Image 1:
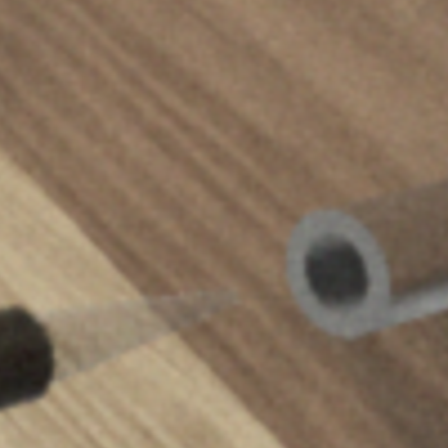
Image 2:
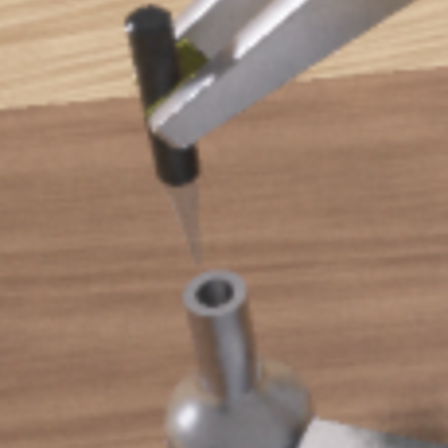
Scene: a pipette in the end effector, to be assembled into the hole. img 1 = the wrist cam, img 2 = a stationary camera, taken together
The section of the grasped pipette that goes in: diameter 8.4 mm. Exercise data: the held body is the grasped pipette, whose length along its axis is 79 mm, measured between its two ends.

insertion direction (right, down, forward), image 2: [0.01, 0.72, 0.69]
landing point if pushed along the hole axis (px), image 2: (204, 299)
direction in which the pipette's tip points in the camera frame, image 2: [0.02, 0.73, 0.68]
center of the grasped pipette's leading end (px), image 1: (236, 294)
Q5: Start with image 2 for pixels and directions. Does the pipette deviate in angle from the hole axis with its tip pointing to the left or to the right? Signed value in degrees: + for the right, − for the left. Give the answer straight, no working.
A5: +0.1
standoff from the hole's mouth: 13 mm
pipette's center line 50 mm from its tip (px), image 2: (167, 112)
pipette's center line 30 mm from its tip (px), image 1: (33, 350)
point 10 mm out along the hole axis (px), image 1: (275, 290)
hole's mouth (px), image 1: (335, 273)
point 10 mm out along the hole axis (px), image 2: (209, 265)
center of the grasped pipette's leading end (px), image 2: (197, 263)
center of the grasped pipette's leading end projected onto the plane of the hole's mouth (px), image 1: (315, 272)
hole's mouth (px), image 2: (214, 293)
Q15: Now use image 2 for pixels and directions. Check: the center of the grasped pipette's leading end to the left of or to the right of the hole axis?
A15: left
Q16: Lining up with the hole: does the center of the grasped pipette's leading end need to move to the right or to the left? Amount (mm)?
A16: right, 3 mm
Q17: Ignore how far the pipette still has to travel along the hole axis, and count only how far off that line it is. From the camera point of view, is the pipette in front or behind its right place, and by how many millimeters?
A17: In front, 2 mm
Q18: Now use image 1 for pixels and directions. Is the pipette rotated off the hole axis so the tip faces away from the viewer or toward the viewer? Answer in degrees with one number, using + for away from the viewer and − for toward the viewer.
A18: +0.4
